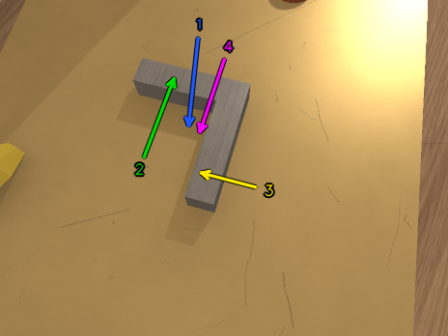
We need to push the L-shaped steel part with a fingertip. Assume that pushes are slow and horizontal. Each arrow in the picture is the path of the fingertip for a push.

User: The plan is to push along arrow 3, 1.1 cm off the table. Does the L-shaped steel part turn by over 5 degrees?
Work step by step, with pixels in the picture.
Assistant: The push goes from (255, 187) to (201, 172).
In the picture, it goes mostly left.
The center of mass is at (203, 119).
The push's line passes below the center of mass.
Pushing left, below the center of mass, turns it clockwise.
Answer: Yes.
